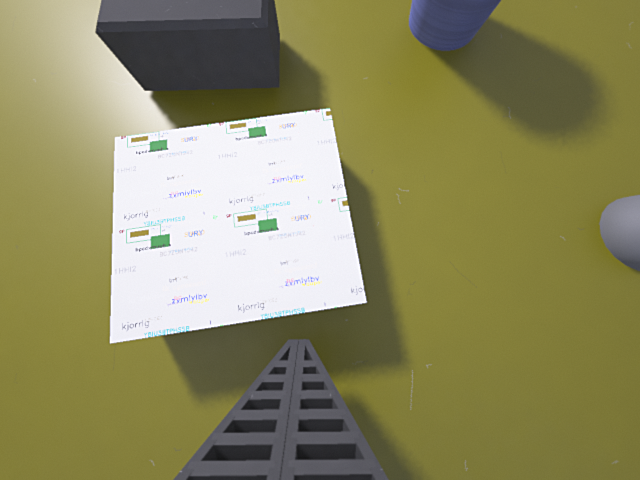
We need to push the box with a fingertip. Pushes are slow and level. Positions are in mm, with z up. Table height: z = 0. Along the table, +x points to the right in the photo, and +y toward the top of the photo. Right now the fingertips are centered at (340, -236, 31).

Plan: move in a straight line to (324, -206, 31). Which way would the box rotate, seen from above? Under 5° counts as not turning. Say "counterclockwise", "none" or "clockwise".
none

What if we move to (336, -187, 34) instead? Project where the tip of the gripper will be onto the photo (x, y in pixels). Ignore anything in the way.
(292, 238)

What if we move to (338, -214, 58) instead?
(287, 295)

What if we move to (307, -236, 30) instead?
(226, 345)

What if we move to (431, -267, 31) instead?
(516, 427)

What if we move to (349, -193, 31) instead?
(318, 251)

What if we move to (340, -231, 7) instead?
(303, 329)
